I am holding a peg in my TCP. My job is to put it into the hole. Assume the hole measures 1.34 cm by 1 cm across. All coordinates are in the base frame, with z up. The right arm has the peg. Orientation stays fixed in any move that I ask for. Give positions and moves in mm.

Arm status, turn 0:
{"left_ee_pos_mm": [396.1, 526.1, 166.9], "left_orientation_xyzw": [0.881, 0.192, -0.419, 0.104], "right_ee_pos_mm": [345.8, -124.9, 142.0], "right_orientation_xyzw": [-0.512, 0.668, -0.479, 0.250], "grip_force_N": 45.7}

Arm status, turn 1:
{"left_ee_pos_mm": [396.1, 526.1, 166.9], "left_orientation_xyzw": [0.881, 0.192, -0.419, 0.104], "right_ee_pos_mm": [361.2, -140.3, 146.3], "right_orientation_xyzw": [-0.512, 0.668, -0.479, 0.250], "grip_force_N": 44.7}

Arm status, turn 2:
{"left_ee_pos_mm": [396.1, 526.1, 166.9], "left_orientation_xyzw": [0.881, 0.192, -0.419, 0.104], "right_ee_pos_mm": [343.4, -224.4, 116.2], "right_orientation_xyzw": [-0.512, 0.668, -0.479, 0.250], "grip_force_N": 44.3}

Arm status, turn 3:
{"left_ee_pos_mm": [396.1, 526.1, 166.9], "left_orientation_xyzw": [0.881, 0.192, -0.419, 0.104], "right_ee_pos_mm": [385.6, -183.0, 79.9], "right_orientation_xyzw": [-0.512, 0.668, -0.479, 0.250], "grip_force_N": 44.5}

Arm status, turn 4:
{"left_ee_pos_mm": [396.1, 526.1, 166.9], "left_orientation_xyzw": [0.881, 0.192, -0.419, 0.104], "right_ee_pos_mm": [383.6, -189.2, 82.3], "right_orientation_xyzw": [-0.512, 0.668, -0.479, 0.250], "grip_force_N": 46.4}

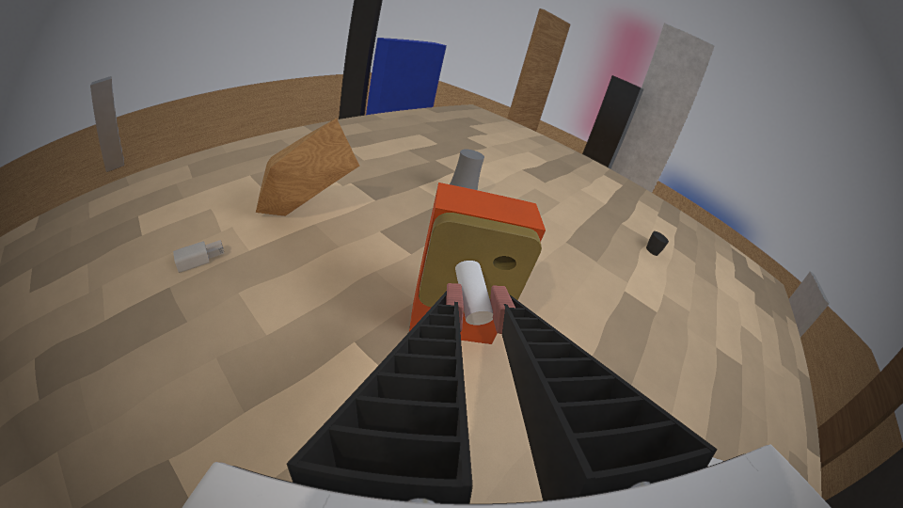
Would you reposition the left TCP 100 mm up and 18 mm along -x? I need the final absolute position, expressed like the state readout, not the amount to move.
[378.1, 526.1, 266.9]
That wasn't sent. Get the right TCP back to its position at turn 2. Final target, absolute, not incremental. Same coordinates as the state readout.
[343.4, -224.4, 116.2]
